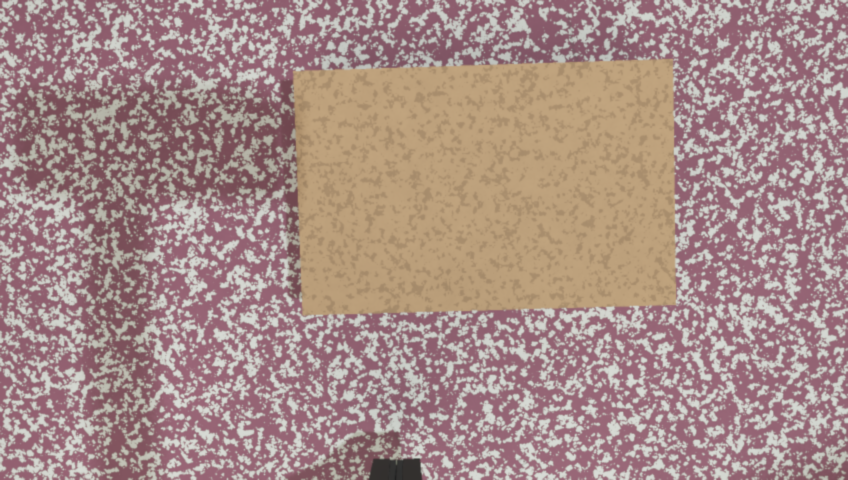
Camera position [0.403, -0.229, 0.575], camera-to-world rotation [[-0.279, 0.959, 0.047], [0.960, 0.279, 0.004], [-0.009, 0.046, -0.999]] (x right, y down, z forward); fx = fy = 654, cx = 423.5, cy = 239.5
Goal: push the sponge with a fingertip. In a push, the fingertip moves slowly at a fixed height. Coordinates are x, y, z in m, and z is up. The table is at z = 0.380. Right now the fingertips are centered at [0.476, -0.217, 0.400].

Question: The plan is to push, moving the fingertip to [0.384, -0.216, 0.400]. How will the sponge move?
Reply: It slides along with almost no turn.
